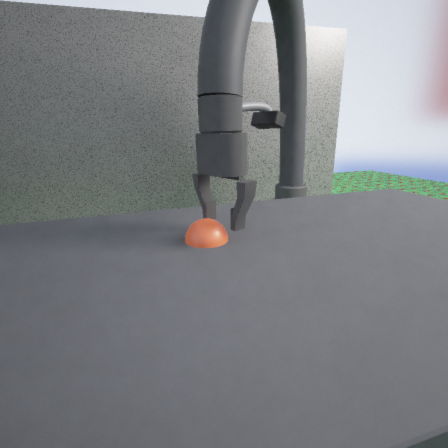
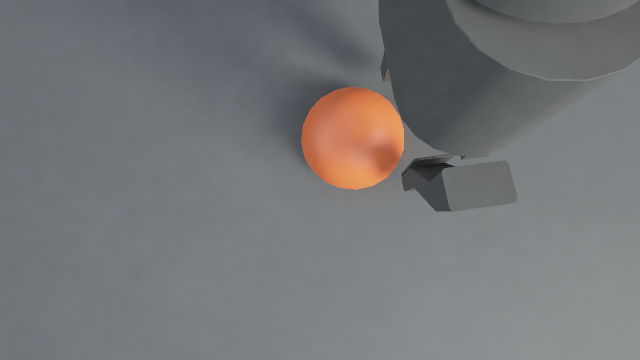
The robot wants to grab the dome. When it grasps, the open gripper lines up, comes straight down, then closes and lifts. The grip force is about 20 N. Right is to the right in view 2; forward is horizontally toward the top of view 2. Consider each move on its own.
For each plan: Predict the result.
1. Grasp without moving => A finger catches its edge, and pushes it aside.
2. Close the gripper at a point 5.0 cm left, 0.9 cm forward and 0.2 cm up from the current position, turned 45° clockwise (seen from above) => It slips out of the fingers as they lift.
